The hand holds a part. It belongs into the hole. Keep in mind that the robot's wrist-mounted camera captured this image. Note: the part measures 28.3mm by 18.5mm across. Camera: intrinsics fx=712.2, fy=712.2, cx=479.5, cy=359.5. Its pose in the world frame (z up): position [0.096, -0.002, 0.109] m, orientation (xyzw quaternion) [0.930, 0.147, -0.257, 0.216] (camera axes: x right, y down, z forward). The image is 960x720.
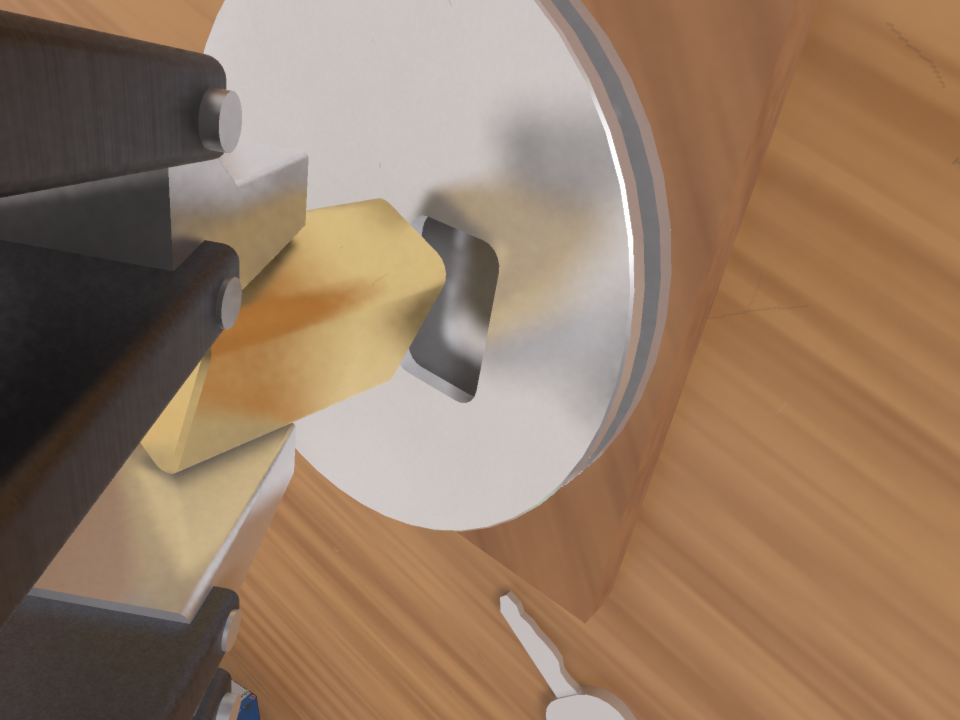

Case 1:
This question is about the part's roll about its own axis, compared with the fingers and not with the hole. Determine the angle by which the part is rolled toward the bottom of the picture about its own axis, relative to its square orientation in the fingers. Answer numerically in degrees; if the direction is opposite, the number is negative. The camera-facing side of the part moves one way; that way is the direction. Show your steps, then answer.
Across its leading end, its midline runs from [351, 258] to [416, 330]
Square in the fingers, that would run from [347, 275] to [421, 314]
So it's rolled about 22° toward the bottom of the picture
So: 22

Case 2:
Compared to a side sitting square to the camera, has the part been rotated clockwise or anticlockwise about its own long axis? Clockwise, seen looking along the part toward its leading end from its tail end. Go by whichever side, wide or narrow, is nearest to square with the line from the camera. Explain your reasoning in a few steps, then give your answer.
Across its leading end, its midline runs from [351, 258] to [416, 330]
Square to the camera, that would run from [366, 242] to [399, 344]
So it's rolled about 35° anticlockwise
So: anticlockwise

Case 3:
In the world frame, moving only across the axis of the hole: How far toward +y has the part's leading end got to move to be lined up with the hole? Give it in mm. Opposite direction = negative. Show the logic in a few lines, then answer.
Move toward the bottom of the picture ≈ 5.8 mm, along [0.58, -0.81, 0.06]
Move away from the viewer ≈ -5.6 mm, along [-0.81, -0.58, -0.08]
y: 5.8 × -0.81 + -5.6 × -0.58 = -1.5 mm
So: -1.5

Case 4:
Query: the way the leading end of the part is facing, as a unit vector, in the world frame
[0.10, 0.00, -0.99]

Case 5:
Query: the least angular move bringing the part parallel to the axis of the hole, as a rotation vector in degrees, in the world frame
[0, 0, 0]

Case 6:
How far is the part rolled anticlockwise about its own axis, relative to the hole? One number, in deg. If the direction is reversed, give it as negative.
-22

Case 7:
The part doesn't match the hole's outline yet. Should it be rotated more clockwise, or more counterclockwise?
It should be rotated more counterclockwise.

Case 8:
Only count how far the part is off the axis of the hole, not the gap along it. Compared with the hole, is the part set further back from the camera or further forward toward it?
Further back

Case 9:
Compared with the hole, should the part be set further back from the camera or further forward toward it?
Further forward

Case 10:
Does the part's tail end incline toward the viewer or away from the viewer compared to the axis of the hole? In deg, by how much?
0°

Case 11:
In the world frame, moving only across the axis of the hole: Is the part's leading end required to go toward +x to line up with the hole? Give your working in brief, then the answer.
Move toward the bottom of the picture ≈ 5.8 mm, along [0.58, -0.81, 0.06]
Move away from the viewer ≈ -5.6 mm, along [-0.81, -0.58, -0.08]
x: 5.8 × 0.58 + -5.6 × -0.81 = 7.9 mm
So: yes
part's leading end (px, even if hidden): [383, 294]
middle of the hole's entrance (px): [442, 311]
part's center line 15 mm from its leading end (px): [309, 316]
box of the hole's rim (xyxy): [392, 209, 503, 410]
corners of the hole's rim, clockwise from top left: [410, 209], [503, 249], [472, 410], [392, 363]
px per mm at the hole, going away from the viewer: 4.4
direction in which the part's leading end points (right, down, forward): [0.62, -0.29, 0.73]
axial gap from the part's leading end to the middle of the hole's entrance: 5.9 mm
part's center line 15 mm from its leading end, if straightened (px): [309, 316]
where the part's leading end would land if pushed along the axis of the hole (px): [408, 286]
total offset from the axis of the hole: 8.1 mm
